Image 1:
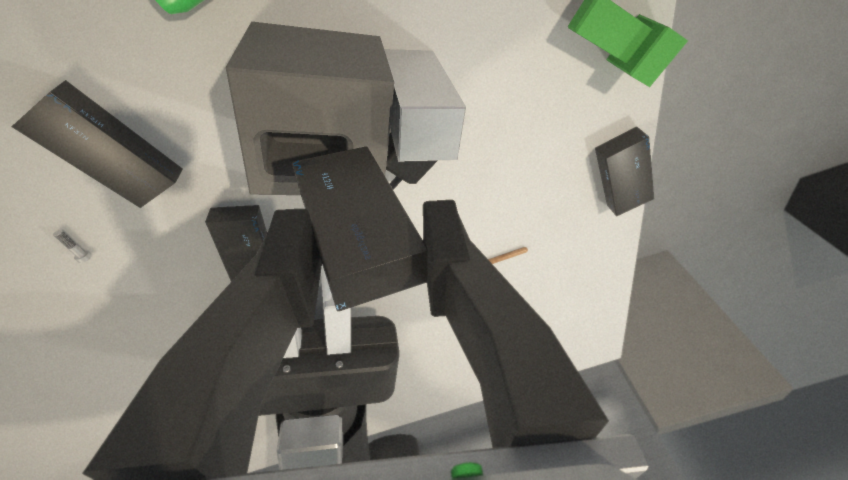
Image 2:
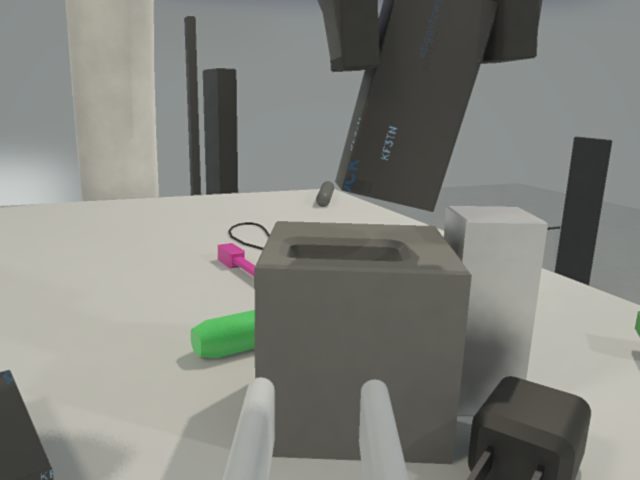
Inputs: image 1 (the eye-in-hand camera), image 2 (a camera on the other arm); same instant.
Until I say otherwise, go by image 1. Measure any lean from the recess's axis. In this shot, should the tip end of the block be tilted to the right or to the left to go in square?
It should be tilted to the right.
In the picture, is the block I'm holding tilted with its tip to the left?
Yes
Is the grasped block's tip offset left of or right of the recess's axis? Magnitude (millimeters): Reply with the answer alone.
Right, 10.7 mm
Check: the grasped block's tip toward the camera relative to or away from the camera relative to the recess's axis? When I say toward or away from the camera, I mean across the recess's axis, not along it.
Toward
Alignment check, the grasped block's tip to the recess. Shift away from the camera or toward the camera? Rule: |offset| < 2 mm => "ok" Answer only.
Away
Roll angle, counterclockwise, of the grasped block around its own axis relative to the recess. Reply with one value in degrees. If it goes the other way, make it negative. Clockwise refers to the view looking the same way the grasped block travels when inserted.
9
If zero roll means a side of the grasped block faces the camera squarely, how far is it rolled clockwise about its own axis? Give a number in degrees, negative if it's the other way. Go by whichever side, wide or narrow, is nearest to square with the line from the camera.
11
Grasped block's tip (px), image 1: (333, 169)
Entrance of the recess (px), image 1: (305, 158)
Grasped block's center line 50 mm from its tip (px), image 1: (374, 261)
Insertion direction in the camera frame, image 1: [-0.17, -0.68, 0.71]
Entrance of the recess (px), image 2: (344, 248)
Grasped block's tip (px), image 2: (383, 196)
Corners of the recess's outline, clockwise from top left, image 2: (290, 237), (397, 241), (405, 259), (284, 255)
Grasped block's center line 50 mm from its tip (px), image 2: (434, 22)
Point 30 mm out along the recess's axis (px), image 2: (348, 145)
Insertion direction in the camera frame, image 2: [-0.03, 0.97, 0.26]
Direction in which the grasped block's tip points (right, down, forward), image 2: [-0.25, 0.93, 0.25]
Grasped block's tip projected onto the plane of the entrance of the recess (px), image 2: (380, 245)
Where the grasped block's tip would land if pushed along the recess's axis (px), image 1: (333, 149)
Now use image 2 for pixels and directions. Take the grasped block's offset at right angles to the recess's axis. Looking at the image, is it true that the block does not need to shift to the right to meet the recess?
Yes
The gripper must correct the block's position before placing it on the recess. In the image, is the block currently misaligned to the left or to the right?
To the right
